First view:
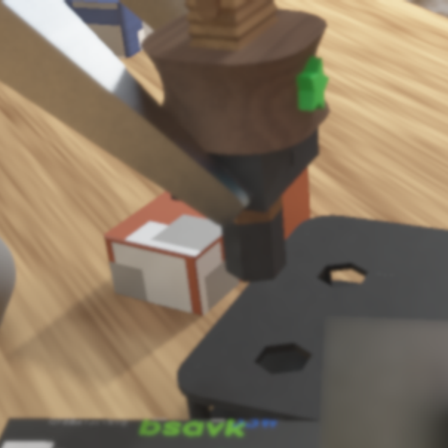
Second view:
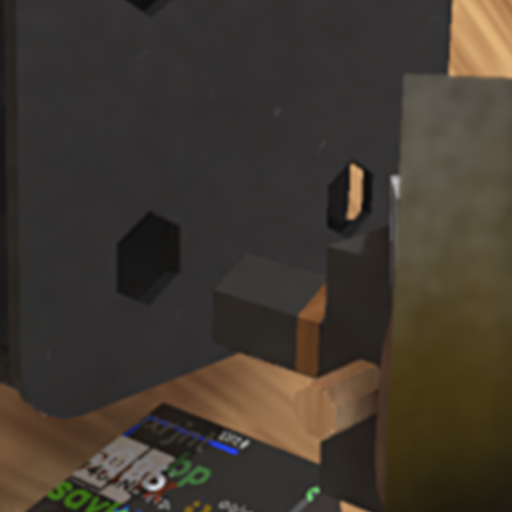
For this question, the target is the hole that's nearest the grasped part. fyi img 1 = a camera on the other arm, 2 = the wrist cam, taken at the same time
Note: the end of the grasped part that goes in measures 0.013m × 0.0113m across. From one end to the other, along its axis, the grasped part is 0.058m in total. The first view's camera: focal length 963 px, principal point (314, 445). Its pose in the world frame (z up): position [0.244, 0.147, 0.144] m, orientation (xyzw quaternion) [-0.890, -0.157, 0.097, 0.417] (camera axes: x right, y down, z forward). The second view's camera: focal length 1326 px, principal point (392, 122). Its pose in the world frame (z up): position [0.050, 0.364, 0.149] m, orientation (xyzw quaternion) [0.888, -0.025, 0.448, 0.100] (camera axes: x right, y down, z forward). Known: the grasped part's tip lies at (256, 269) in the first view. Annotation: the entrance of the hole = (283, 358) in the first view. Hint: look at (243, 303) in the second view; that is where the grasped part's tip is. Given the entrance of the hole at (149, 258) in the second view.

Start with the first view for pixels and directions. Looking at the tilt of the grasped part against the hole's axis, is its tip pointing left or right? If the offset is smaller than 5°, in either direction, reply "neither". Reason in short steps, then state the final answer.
Tip at (256, 269)
50 mm back along its center line: (234, 19)
If it were straight, that would be at (234, 19)
The difference has a component of 0.0 px left
At about 5.63 px/mm, that's 0.0 / 5.63 = 0.0 mm
Its rear end leans asin(0.0 / 50) = 0° that way
Answer: neither

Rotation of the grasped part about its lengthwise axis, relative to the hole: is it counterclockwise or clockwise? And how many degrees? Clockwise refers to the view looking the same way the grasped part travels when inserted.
0°

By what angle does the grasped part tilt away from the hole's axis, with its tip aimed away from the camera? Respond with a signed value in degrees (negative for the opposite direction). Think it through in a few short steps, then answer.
Tip at (256, 269)
50 mm back along its center line: (234, 19)
If it were straight, that would be at (234, 19)
The difference has a component of 0.0 px closer to the camera
At about 1.62 px/mm, that's 0.0 / 1.62 = 0.0 mm
Its rear end leans asin(0.0 / 50) = 0° that way
Answer: 0

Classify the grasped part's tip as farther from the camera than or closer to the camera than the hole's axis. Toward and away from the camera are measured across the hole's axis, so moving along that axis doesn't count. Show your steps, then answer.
The first view: tip at (256, 269), hole at (283, 358)
The second view: tip at (243, 303), hole at (149, 258)
Let g be the gap along the axis, d the offset away from the first view's camera, and s the offset to the right in the first view
s ≈ -4.2 mm
In the first view it looks 19.1 mm out along the axis: 0.83 g + 0.56 d + 0.01 s = 19.1
In the second view it looks 12.5 mm out along the axis: 0.72 g - 0.54 d + 0.44 s = 12.5
Solving: g = 21.6 mm, d = 2.2 mm
Answer: farther

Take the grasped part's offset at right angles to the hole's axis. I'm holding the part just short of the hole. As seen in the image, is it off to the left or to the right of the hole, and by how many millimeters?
To the left, 4.2 mm

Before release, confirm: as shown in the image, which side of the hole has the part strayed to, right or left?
Left
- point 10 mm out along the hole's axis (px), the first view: (280, 319)
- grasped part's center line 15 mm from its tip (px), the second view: (339, 334)
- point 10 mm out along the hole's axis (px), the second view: (202, 274)
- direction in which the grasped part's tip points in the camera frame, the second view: [-0.80, -0.15, 0.58]
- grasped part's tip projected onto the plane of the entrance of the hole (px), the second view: (122, 265)
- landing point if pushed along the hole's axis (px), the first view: (264, 354)

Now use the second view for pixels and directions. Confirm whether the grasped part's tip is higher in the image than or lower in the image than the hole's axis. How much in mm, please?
1.9 mm lower
